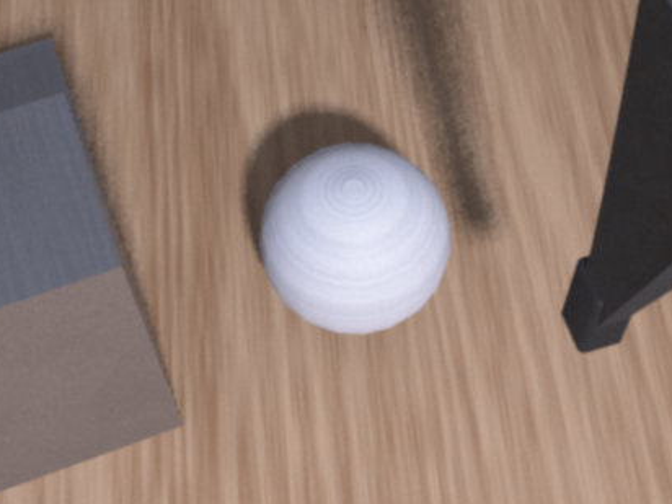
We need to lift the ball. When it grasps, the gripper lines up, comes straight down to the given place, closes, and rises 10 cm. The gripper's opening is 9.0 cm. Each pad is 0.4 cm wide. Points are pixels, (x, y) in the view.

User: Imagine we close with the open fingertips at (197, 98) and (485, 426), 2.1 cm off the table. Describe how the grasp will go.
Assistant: It's held firmly, and lifts cleanly.
